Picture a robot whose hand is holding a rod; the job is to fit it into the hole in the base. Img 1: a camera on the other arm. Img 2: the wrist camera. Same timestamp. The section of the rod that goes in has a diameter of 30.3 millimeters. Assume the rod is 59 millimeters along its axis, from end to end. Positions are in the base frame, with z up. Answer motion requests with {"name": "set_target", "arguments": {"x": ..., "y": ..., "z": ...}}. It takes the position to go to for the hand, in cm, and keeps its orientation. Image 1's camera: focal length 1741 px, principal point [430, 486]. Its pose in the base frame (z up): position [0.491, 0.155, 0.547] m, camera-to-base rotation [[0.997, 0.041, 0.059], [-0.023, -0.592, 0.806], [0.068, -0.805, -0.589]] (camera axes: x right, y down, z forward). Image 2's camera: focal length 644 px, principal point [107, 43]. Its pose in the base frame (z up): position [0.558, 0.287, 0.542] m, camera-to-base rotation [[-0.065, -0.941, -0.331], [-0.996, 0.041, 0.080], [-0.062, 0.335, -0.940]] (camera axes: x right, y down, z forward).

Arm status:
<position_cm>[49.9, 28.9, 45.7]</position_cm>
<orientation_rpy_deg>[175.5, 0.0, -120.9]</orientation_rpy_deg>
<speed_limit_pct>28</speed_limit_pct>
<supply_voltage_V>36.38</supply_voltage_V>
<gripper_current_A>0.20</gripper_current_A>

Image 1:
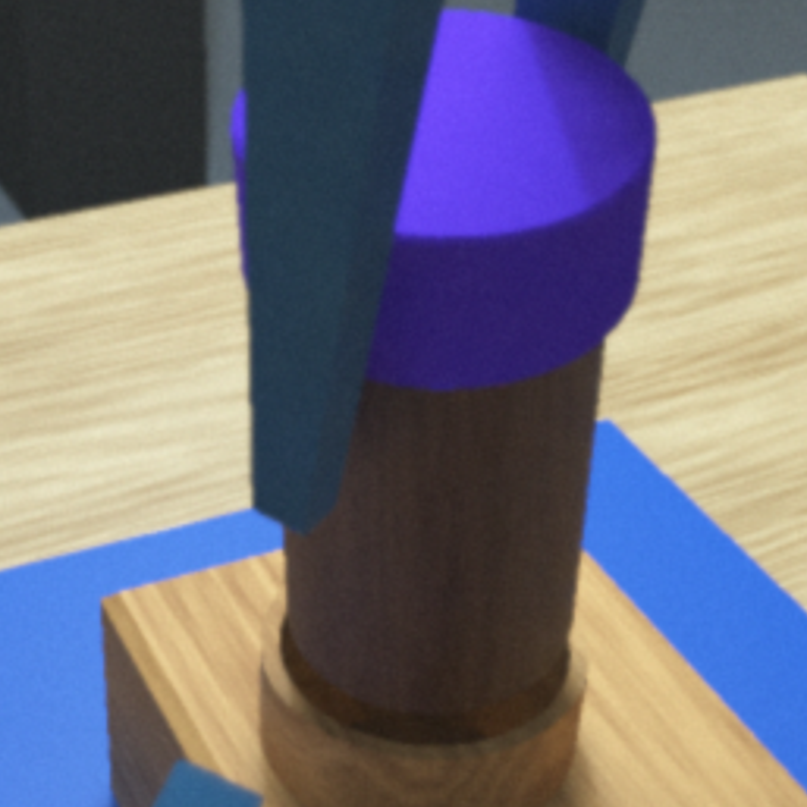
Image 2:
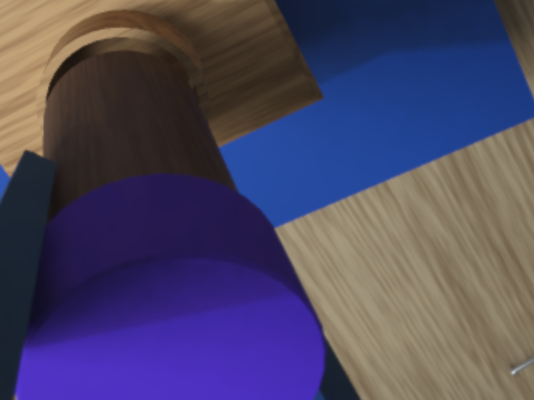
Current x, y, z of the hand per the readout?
[49.9, 28.9, 45.7]
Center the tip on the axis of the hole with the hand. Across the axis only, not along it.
{"name": "set_target", "arguments": {"x": 49.9, "y": 28.9, "z": 45.7}}
